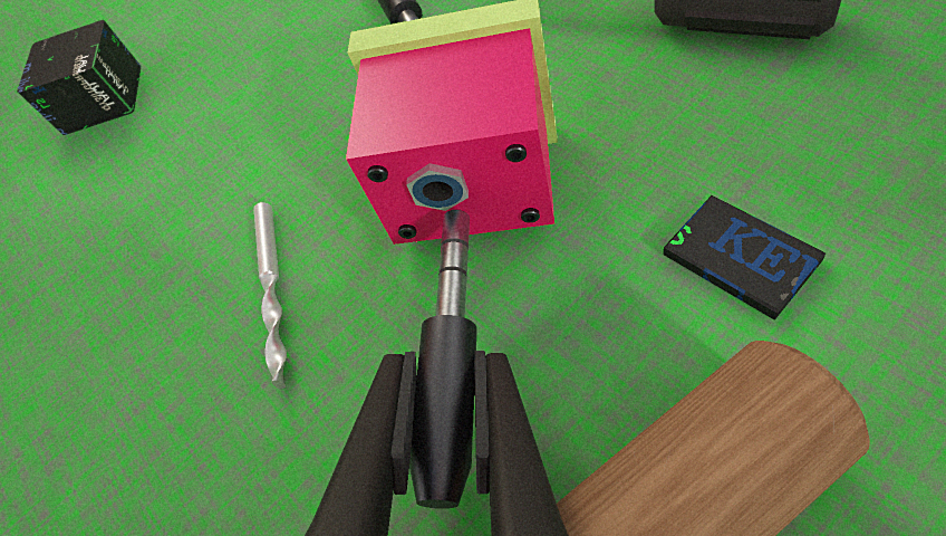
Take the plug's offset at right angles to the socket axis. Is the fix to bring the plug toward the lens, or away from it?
Toward the lens, 6.7 mm.

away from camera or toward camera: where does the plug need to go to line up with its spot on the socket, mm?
toward camera, 6.7 mm

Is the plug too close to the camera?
No.

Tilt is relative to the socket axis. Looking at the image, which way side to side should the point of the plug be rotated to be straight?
Left

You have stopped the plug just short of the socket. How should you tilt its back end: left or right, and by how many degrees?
Right, 2°

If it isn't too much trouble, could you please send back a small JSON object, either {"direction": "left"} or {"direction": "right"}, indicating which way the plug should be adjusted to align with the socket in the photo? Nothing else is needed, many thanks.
{"direction": "left"}

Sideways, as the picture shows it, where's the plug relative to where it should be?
Too far right

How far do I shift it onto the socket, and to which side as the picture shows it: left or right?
4.6 mm to the left
